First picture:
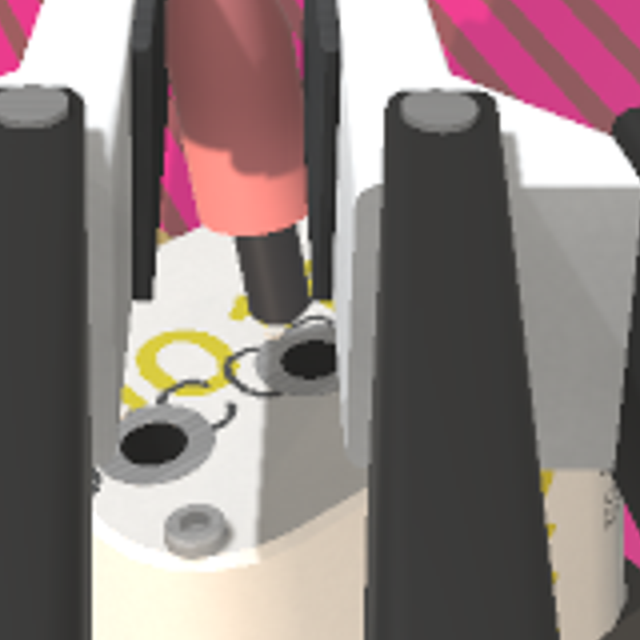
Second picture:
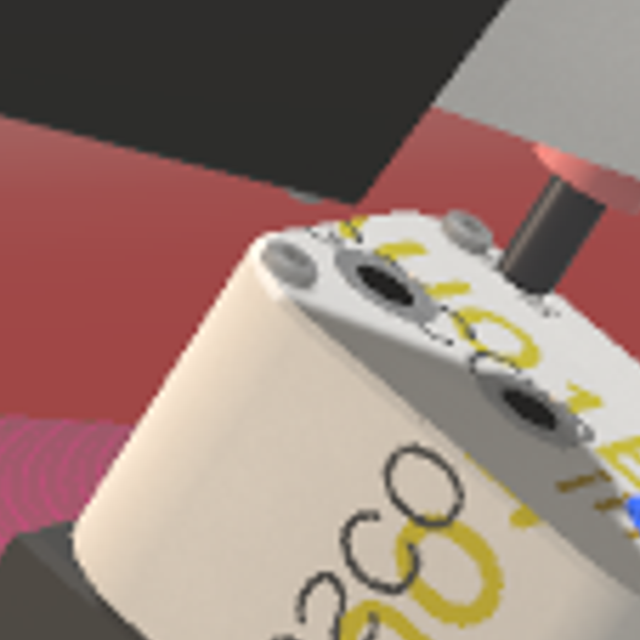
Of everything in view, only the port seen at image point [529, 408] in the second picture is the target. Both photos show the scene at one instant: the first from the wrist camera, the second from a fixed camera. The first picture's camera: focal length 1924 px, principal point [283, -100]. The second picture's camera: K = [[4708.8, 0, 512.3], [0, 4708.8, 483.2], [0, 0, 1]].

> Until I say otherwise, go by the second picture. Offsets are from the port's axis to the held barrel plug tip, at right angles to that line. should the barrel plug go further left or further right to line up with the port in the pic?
further right

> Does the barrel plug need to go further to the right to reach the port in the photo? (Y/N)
Y

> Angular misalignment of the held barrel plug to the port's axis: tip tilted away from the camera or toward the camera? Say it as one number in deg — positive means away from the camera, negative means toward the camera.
-6

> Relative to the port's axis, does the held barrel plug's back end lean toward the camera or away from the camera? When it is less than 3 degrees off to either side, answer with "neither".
away

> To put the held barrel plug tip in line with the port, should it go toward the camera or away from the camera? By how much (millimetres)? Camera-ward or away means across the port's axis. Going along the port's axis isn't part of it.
2 mm away

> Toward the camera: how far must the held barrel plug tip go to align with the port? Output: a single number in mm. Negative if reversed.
-2
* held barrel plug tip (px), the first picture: [281, 313]
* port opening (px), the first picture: [312, 359]
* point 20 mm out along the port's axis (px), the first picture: [296, 171]
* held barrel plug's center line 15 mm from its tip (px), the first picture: [251, 161]
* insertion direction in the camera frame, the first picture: [0.08, 0.92, 0.39]
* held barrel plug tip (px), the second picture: [520, 284]
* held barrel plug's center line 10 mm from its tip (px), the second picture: [581, 188]
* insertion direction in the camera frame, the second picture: [-0.52, 0.77, 0.38]
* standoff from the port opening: 10 mm
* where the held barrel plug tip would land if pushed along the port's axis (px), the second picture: [461, 373]
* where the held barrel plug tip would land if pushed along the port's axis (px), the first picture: [290, 407]
